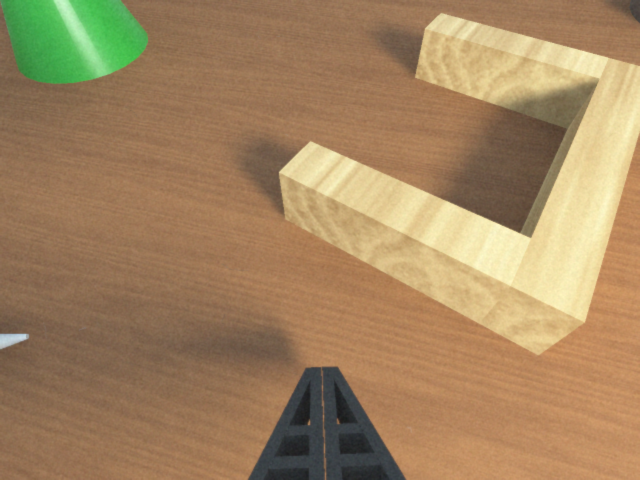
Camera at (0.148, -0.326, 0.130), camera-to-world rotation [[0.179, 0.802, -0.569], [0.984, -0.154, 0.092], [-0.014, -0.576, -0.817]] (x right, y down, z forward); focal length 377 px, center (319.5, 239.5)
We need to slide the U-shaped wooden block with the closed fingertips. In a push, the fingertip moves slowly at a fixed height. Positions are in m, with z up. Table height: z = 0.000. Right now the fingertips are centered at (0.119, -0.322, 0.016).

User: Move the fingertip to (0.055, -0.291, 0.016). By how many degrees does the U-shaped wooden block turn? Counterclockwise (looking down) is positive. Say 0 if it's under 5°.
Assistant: -7
